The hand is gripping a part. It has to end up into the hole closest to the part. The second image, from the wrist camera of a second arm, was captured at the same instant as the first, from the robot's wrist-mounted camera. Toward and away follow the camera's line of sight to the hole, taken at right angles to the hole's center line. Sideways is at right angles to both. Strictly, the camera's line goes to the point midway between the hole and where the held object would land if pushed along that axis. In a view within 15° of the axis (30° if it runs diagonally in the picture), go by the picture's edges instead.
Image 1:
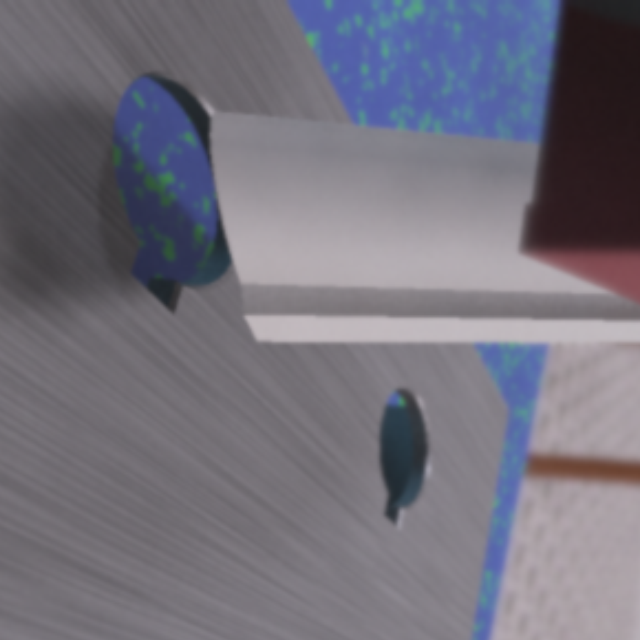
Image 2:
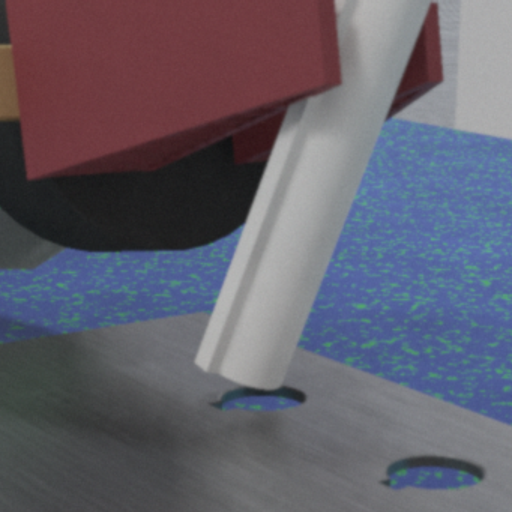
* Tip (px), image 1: x=240, y=217
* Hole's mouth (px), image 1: x=187, y=186
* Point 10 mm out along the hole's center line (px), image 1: x=330, y=202
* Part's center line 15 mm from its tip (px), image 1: x=463, y=229
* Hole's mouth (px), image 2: x=263, y=397
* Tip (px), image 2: x=242, y=370
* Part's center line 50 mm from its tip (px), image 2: x=347, y=95
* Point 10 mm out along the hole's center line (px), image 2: x=263, y=341
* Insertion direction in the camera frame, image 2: [-0.03, 0.96, 0.28]
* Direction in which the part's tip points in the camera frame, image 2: [-0.37, 0.89, 0.26]
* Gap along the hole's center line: 5 mm
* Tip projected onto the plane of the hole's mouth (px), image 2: x=242, y=398
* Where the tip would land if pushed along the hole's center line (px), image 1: x=165, y=208

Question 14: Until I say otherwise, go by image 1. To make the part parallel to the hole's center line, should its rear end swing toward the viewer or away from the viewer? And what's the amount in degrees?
Toward, 19.5 degrees

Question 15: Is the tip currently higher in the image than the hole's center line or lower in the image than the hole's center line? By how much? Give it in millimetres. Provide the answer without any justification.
Lower, 2 mm

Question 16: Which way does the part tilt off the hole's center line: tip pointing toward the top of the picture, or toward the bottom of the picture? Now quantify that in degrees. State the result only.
Down, 3.6 degrees

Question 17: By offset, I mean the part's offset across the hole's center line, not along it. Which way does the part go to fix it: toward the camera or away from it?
Away from the camera, 3 mm.

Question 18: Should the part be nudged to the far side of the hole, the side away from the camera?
Yes

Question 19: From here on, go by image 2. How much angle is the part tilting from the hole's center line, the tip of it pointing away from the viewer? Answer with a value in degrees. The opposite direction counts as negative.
2.3

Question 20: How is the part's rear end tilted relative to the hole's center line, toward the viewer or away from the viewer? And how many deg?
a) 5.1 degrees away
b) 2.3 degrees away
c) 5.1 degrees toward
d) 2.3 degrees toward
d

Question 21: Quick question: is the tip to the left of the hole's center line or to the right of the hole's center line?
Left

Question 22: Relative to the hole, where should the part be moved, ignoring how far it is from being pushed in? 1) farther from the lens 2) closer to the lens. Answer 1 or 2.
1

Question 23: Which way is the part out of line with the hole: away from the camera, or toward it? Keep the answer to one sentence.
It is out of line toward the camera.
